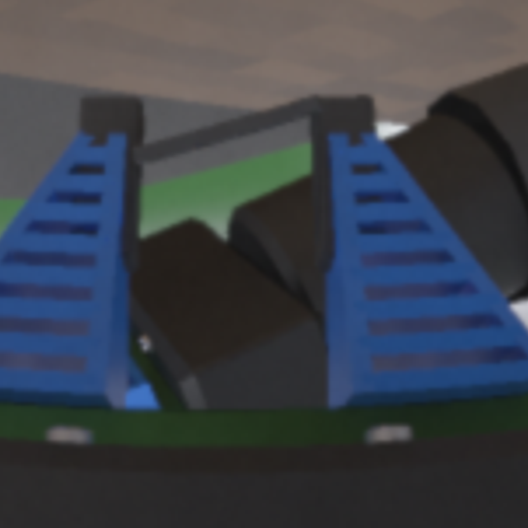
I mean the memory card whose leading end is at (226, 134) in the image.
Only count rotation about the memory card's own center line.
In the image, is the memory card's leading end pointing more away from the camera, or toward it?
Away

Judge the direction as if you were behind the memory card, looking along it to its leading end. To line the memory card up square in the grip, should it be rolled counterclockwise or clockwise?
Clockwise

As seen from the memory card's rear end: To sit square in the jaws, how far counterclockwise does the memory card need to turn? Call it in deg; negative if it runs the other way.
-16

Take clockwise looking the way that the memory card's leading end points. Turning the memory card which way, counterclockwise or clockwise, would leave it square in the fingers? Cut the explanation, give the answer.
Clockwise
